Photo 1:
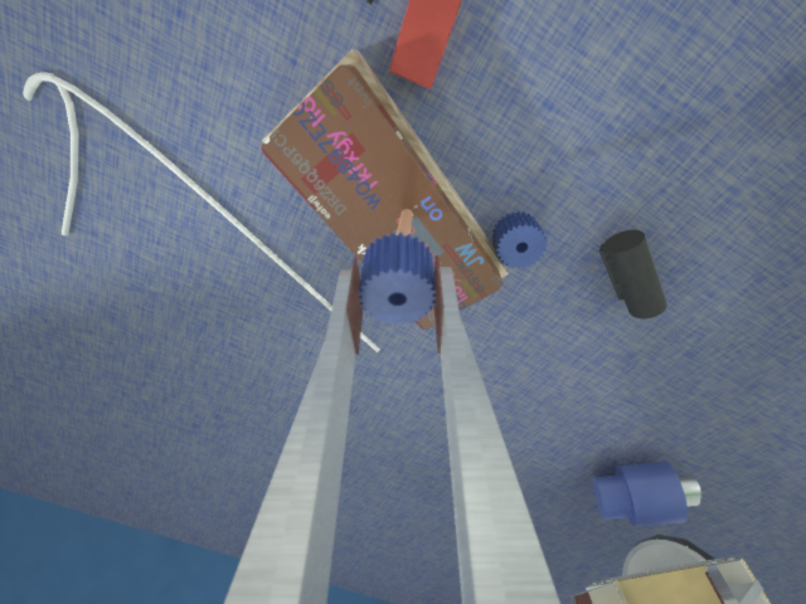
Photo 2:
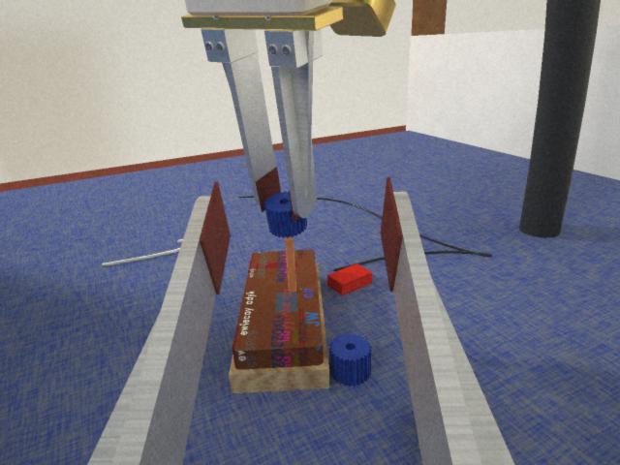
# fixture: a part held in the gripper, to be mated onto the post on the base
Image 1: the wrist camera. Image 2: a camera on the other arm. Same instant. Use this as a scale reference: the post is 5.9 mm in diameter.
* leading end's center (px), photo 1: (398, 261)
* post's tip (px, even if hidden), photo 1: (400, 250)
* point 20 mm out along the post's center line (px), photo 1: (395, 275)
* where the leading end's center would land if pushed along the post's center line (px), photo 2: (289, 238)
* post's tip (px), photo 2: (289, 238)
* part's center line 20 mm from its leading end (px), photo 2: (284, 201)
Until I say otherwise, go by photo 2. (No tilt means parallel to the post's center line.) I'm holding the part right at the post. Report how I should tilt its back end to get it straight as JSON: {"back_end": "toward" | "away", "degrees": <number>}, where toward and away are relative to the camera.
{"back_end": "away", "degrees": 11}
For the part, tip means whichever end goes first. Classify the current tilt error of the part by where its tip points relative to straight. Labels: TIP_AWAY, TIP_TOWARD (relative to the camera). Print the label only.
TIP_AWAY
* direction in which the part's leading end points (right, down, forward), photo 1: [0.00, -0.70, 0.71]
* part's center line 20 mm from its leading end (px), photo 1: (397, 298)
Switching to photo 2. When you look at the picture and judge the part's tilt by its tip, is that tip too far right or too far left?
The tip is too far right.
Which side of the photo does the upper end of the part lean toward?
The left.
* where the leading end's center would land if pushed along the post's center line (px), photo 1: (400, 251)
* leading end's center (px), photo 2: (288, 226)
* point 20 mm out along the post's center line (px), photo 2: (287, 211)
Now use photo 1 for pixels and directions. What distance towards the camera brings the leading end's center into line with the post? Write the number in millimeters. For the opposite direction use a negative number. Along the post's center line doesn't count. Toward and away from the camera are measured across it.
0
